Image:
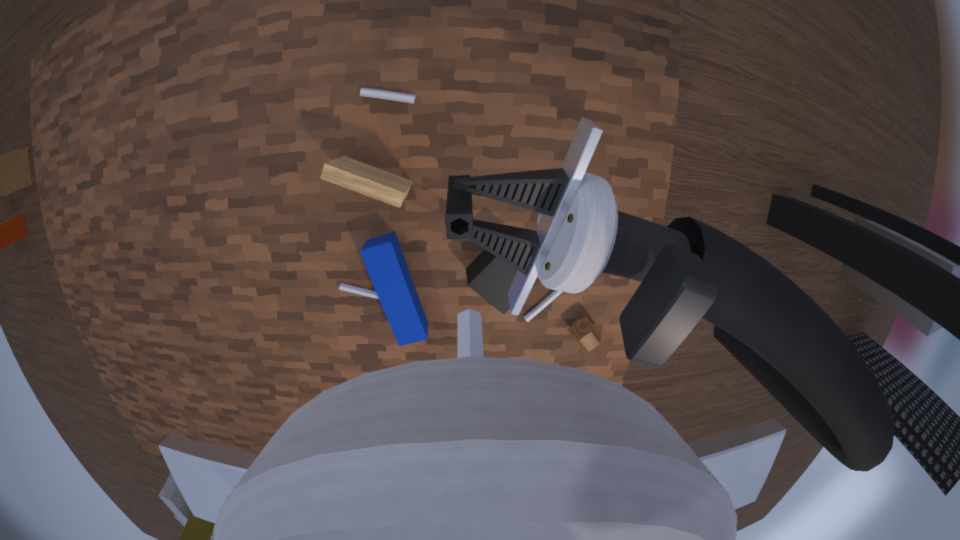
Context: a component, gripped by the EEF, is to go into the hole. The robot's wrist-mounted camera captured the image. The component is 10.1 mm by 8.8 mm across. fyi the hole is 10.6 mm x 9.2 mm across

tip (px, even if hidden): [469, 317]
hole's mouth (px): [459, 226]
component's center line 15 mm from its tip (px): [470, 347]
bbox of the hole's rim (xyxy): [450, 218, 468, 234]
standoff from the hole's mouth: 64.0 mm
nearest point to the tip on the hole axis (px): [458, 315]
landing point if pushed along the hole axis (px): [467, 228]
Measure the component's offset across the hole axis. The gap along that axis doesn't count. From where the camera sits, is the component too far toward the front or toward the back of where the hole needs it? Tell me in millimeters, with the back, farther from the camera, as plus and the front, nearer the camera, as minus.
+1.0 mm
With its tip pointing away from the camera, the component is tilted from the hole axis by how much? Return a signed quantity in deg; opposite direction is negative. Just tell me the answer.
0
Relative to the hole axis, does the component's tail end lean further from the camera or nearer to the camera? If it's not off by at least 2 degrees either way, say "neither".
neither
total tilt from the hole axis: 0 degrees
